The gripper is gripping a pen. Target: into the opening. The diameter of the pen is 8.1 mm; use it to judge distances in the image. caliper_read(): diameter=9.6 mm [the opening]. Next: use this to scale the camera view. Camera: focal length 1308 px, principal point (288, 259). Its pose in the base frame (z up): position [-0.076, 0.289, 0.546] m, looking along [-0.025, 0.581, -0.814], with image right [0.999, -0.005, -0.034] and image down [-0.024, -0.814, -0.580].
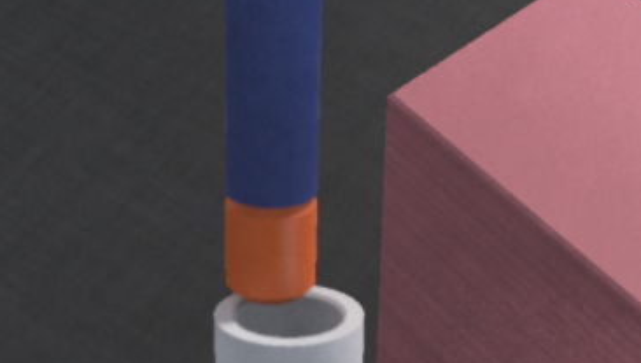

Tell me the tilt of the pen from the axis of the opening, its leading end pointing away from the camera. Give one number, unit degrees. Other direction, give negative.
3
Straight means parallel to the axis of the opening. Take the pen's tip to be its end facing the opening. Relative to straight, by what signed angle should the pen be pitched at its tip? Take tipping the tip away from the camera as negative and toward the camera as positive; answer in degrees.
+3°
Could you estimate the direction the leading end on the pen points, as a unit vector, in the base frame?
[-0.05, -0.50, -0.87]
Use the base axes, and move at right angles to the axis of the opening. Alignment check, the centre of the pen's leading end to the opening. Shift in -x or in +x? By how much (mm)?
+x, 1.7 mm
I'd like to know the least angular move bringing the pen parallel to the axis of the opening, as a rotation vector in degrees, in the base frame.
[-3, -1, 1]
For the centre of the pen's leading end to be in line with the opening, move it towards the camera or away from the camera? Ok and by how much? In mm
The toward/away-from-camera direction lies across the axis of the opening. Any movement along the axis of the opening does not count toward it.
towards, 3.6 mm
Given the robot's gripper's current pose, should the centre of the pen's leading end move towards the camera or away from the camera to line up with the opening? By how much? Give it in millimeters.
towards, 3.6 mm
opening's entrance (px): (288, 313)
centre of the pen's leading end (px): (270, 290)
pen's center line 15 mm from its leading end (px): (271, 132)
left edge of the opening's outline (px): (234, 313)
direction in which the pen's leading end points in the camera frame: [-0.01, 0.91, 0.42]
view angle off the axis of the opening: 66 degrees
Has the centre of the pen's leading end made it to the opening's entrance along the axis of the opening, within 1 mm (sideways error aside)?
yes
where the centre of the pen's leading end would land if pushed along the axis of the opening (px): (270, 297)
